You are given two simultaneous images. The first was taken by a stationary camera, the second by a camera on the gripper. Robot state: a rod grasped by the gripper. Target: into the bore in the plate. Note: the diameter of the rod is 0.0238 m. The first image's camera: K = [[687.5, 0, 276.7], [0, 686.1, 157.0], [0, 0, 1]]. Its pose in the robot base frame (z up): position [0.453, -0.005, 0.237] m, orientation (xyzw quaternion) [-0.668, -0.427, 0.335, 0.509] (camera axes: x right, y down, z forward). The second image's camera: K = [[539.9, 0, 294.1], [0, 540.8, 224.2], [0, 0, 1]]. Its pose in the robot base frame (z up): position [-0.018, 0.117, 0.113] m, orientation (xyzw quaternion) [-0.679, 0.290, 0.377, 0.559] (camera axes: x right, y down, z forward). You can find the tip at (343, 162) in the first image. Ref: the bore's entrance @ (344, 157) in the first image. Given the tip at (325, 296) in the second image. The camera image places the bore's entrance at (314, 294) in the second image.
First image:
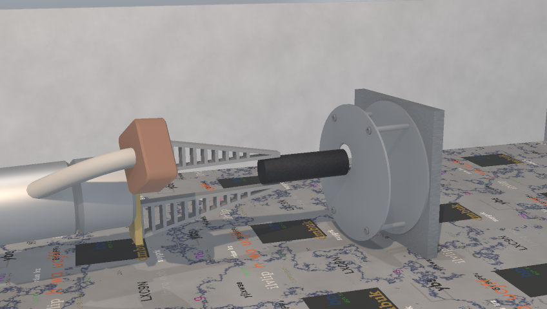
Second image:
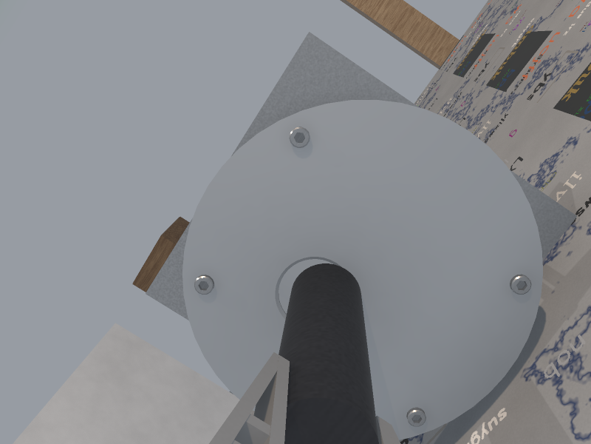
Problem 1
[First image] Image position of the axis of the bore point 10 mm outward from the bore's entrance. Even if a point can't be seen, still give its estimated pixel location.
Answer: (334, 159)
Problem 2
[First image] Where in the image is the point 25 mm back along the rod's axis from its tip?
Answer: (317, 164)
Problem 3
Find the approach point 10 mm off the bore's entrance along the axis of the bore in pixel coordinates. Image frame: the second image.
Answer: (314, 305)
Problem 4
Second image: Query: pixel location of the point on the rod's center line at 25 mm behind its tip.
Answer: (324, 330)
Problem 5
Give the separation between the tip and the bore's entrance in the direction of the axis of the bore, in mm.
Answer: 2.1
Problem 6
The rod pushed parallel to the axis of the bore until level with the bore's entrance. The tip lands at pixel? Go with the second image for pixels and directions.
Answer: (325, 294)
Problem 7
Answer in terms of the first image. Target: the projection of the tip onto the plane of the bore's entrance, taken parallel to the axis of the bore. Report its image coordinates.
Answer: (345, 161)
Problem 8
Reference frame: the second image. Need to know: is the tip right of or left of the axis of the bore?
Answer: right
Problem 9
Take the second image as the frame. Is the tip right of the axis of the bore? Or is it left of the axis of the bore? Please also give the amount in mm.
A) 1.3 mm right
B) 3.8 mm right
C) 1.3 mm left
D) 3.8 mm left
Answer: B
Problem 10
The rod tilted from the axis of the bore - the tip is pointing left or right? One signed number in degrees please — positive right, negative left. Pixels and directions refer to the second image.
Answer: 3
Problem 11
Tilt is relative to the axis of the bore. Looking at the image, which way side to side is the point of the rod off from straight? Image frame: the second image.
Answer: Right
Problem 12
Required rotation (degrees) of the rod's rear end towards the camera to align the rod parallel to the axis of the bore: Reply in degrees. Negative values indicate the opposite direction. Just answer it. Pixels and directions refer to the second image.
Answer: 4
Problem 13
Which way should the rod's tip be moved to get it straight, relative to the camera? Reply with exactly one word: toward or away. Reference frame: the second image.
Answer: away
